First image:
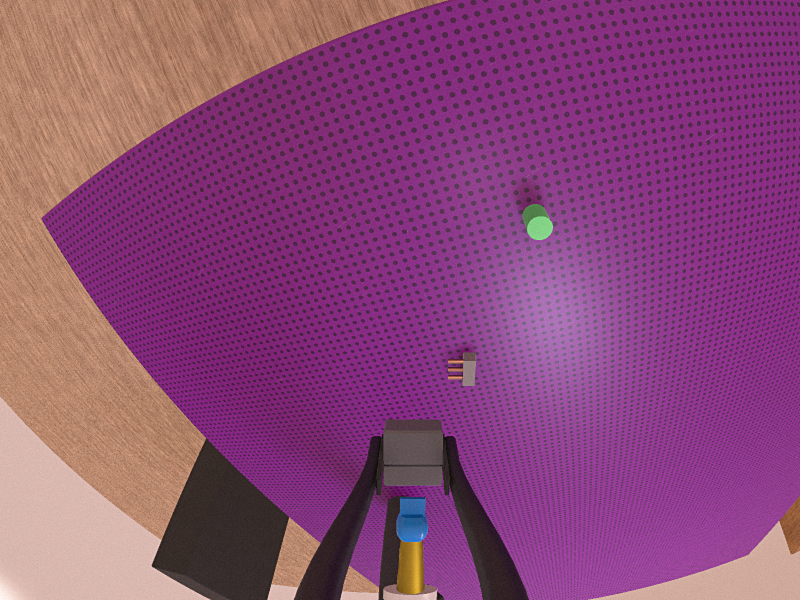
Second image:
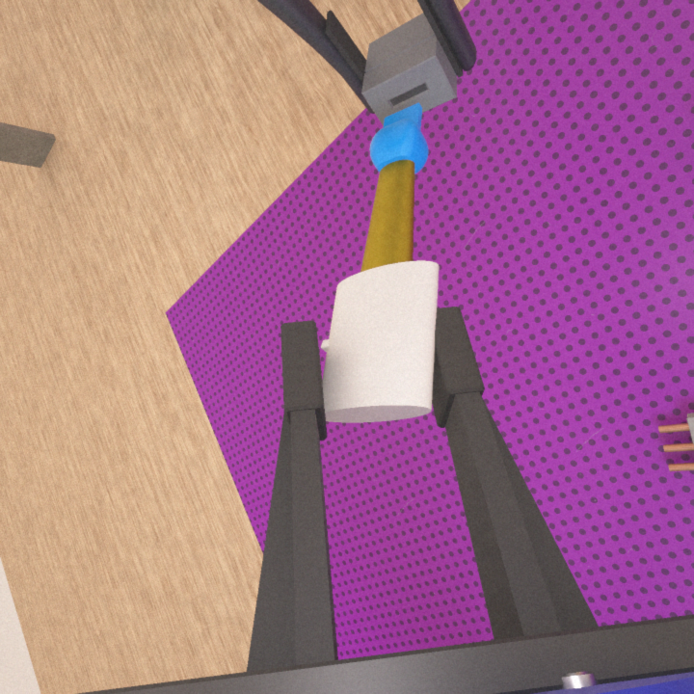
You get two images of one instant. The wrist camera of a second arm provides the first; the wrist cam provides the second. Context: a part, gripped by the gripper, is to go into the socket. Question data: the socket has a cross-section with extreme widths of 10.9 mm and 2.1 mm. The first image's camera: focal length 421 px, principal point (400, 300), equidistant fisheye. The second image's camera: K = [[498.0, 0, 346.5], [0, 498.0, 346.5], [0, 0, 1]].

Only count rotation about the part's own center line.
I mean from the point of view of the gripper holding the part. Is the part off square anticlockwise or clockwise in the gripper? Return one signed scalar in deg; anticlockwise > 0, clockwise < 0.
32

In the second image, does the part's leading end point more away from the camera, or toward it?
away

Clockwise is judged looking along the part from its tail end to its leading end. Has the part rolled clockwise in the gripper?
no

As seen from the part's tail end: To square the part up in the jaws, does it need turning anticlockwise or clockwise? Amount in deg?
clockwise, 32°
